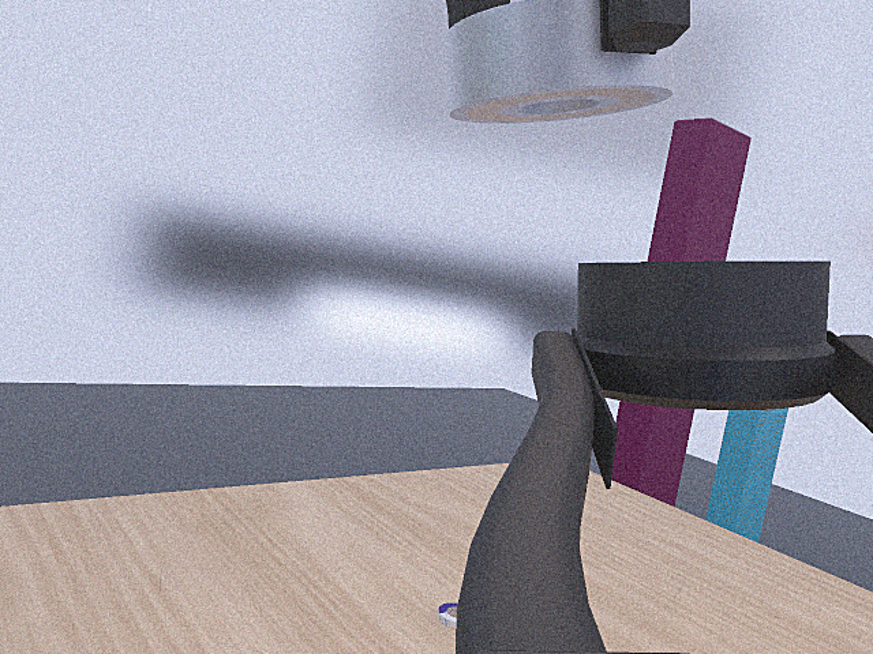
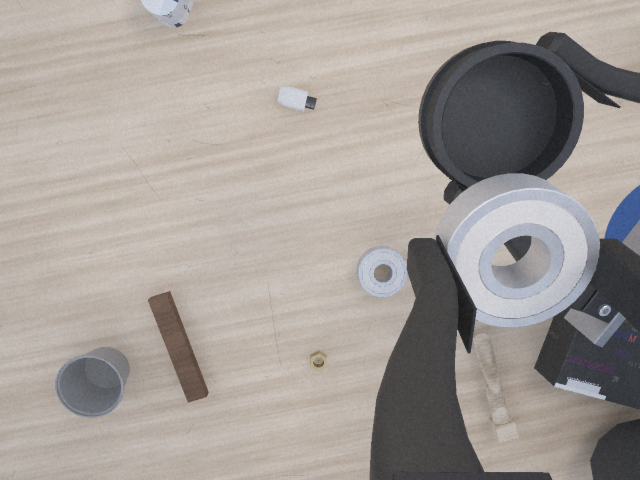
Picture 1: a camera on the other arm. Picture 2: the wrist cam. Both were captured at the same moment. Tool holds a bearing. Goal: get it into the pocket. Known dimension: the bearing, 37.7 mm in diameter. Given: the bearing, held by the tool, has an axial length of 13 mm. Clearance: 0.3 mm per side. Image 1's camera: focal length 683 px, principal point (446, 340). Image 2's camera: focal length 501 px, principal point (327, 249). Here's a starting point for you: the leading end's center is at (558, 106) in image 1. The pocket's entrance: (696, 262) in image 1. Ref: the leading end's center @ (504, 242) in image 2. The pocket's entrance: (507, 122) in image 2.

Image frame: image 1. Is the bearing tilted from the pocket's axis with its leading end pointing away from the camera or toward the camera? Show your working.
Leading end at (558, 106)
10 mm back along its center line: (555, 45)
If it were straight, that would be at (558, 46)
The difference has a component of 1.7 px toward the camera
At about 1.92 px/mm, that's 1.7 / 1.92 = 0.9 mm
Its tail end leans asin(0.9 / 10) = 5° that way, so its leading end points away from the camera
So: Away
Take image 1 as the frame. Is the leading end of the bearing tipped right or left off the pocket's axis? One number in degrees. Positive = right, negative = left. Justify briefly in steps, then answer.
Leading end at (558, 106)
10 mm back along its center line: (555, 45)
If it were straight, that would be at (558, 46)
The difference has a component of 2.4 px left
At about 5.94 px/mm, that's 2.4 / 5.94 = 0.4 mm
Its tail end leans asin(0.4 / 10) = 2° that way, so its leading end points right
So: +2
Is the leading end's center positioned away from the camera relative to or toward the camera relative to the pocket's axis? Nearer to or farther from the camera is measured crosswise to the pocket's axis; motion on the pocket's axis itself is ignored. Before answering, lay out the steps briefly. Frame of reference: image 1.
Image 1: leading end at (558, 106), pocket at (696, 262)
Image 2: leading end at (504, 242), pocket at (507, 122)
Let g be the gap along the axis, d the offset away from image 1's camera, and s the offset to the right in image 1
s ≈ -24.8 mm
In image 1 it looks 26.9 mm out along the axis: 1.0 g - 0.01 d = 26.9
In image 2 it looks 10.2 mm out along the axis: 0.3 g - 0.84 d + 0.45 s = 10.2
Solving: g = 26.7 mm, d = -15.9 mm
So: Toward
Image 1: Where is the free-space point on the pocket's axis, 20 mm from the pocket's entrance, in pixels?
(700, 154)
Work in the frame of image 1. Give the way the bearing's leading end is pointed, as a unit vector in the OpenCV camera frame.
[0.07, 0.98, 0.18]
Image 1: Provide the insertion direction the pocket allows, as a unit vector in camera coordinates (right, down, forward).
[0.01, 0.99, 0.10]
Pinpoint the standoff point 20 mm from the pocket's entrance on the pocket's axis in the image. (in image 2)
(530, 128)
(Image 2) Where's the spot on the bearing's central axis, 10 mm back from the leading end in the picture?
(517, 257)
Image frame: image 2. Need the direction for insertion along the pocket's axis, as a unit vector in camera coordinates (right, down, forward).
[0.04, -0.32, 0.94]
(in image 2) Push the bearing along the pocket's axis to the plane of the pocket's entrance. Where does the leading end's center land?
(479, 215)
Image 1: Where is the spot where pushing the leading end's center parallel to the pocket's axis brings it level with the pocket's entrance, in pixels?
(556, 262)
